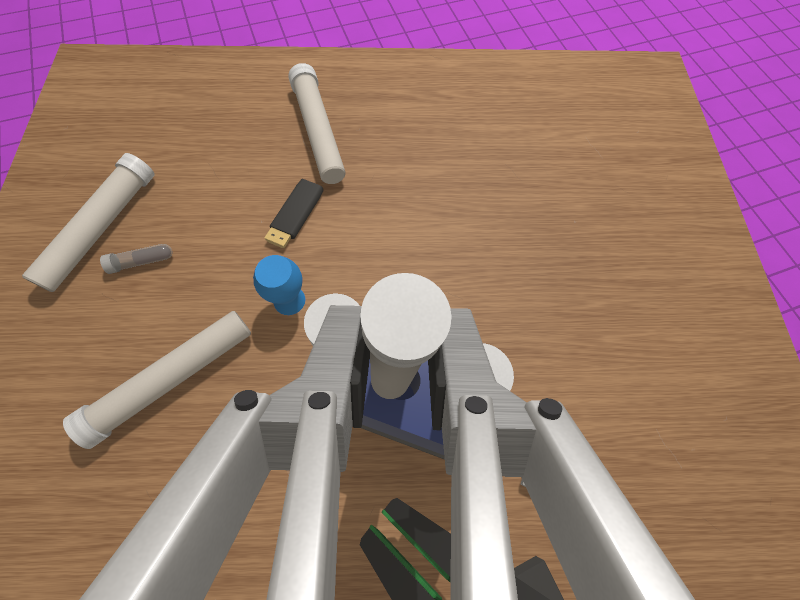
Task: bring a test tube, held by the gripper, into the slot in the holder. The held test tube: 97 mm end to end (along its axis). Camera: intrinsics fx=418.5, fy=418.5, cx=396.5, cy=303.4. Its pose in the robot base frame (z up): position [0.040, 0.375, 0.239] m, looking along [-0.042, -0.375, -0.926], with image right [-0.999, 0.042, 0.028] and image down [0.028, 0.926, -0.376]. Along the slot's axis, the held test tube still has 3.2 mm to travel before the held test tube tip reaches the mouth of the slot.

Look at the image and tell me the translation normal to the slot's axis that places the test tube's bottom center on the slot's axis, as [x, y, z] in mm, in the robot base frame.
[-5.0, -0.2, 0.0]
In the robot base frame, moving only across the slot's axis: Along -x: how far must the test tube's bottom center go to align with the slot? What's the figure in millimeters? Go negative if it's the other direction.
5.0
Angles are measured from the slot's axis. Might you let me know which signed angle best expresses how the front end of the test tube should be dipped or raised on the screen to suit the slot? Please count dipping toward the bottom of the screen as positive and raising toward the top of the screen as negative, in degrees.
+3°
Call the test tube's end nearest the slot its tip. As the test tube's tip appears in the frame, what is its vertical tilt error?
Tip tilted up
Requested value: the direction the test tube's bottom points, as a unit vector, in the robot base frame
[0.02, -0.06, -1.00]
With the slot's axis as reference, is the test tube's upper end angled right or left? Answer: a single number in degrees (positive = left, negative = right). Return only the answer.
-1
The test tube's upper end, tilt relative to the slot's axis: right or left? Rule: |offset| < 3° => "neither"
neither
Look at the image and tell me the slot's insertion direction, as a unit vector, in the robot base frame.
[0.00, 0.00, -1.00]
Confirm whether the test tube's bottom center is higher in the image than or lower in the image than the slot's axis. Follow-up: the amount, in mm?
0.4 mm lower
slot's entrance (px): (401, 380)
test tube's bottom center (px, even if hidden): (390, 379)
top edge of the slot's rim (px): (400, 361)
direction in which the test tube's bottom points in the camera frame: [-0.05, 0.32, 0.95]
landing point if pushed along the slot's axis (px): (390, 381)
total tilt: 4°
